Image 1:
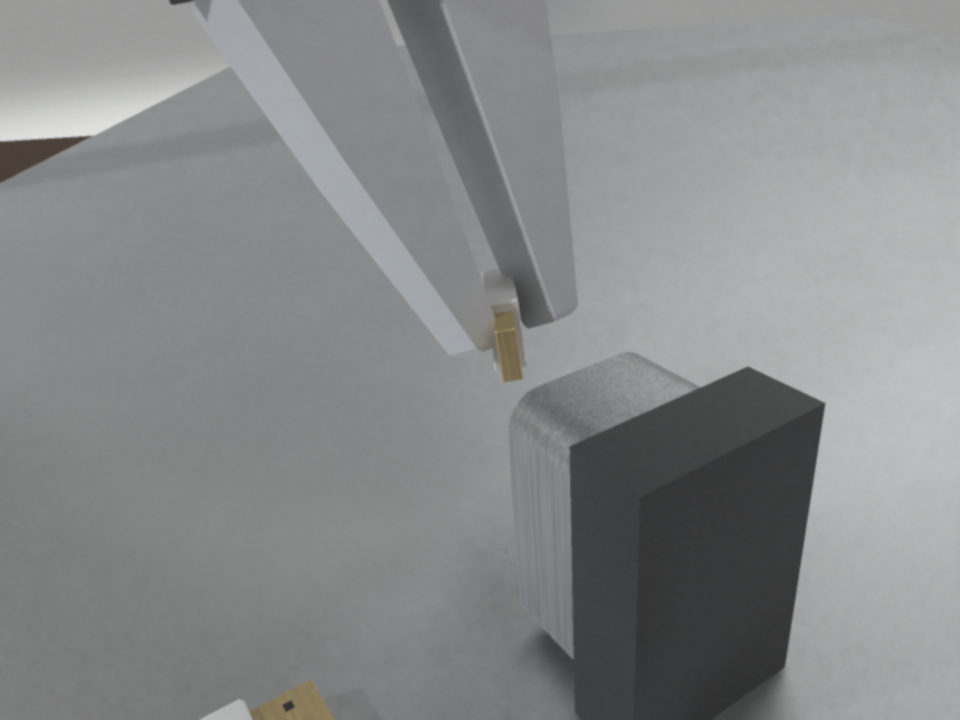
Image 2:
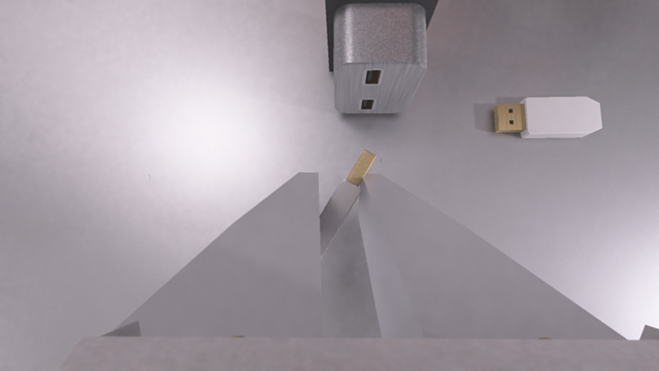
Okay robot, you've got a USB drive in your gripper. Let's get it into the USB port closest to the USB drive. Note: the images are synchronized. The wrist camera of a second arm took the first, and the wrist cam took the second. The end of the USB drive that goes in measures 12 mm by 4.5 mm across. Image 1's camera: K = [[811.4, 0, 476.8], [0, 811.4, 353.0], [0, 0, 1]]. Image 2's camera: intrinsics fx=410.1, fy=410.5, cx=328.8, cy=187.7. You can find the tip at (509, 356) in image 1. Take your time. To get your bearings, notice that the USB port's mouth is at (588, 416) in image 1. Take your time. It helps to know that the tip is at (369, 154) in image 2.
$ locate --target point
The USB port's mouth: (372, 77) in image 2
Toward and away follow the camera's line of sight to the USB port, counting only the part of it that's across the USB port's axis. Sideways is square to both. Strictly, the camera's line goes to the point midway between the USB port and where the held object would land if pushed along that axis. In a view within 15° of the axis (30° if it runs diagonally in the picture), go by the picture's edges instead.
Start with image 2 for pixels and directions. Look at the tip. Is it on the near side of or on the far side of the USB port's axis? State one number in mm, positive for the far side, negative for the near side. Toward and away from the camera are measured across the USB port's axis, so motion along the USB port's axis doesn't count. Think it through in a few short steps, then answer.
Image 2: tip at (369, 154), USB port at (372, 77)
Image 1: tip at (509, 356), USB port at (588, 416)
Let g be the gap along the axis, d the offset away from image 2's camera, and s the offset to the right in image 2
s ≈ -1.4 mm
In image 2 it looks 25.6 mm out along the axis: 0.92 g + 0.39 d = 25.6
In image 1 it looks -1.6 mm across the axis (down is positive): 0.76 d + 0.65 s = -1.6
Solving: g = 28.2 mm, d = -0.9 mm
Answer: -0.9

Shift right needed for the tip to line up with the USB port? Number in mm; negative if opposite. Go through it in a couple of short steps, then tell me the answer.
Tip at (369, 154), USB port at (372, 77)
Gap along the axis ≈ 28.1 mm
Pushed straight in, it lands at (368, 76)
Its miss has a component of 4.1 px left
Scale that way ≈ 2.82 px/mm
Offset = 4.1 / 2.82 = 1.5 mm
Answer: 1.5

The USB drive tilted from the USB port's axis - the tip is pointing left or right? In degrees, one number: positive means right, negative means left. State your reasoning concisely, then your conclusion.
Tip at (369, 154)
30 mm back along its center line: (324, 228)
If it were straight, that would be at (369, 241)
The difference has a component of 45.4 px left
At about 2.93 px/mm, that's 45.4 / 2.93 = 15.5 mm
Its tail end leans asin(15.5 / 30) = 31° that way, so its tip points right
Answer: 31

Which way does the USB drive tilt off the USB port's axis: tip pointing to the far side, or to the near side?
near side

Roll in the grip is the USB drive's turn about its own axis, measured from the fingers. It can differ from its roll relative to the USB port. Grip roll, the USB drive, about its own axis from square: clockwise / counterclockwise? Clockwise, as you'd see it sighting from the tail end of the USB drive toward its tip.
counterclockwise
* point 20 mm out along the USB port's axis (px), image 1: (525, 375)
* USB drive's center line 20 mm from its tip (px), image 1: (504, 324)
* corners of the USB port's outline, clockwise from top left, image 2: (367, 70), (381, 70), (377, 84), (364, 84)
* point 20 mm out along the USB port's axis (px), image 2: (373, 131)
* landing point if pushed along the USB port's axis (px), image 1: (594, 411)
